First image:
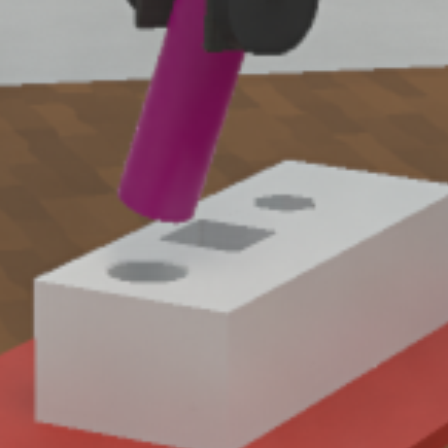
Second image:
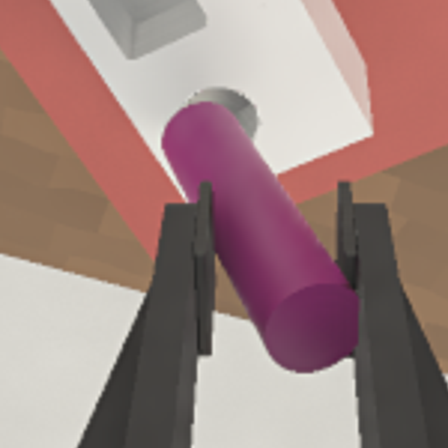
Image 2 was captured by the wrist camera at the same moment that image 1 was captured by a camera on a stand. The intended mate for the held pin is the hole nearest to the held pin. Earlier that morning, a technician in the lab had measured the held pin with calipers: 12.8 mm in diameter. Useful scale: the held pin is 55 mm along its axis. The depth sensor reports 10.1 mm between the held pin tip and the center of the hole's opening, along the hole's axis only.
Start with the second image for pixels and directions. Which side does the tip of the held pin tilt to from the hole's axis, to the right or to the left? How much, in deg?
17° left
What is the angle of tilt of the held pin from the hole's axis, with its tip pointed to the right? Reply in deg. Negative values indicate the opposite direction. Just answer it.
-17
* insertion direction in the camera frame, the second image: [0.05, -0.60, 0.80]
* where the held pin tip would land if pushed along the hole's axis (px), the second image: (203, 105)
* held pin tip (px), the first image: (156, 202)
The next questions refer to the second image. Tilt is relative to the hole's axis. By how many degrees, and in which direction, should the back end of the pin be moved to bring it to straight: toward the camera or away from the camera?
9°, away from the camera
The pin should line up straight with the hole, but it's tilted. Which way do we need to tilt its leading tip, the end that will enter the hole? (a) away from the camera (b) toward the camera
b
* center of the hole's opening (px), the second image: (218, 122)
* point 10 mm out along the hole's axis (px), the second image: (216, 156)
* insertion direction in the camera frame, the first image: [-0.04, 0.90, 0.43]
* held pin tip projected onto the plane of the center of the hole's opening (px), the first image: (156, 264)
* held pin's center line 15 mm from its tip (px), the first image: (182, 119)
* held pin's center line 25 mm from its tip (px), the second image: (245, 213)
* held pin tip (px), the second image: (200, 138)
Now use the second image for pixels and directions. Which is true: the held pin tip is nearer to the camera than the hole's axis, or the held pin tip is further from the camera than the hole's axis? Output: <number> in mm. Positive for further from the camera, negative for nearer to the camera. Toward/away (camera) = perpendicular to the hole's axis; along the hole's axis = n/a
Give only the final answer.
-3.2
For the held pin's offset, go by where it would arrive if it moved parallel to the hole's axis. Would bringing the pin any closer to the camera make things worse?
Yes
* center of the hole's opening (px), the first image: (147, 270)
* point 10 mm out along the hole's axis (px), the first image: (146, 209)
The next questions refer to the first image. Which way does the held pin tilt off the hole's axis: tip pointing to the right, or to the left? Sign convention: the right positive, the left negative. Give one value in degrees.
-16
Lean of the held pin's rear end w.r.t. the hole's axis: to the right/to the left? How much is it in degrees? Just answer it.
16° right
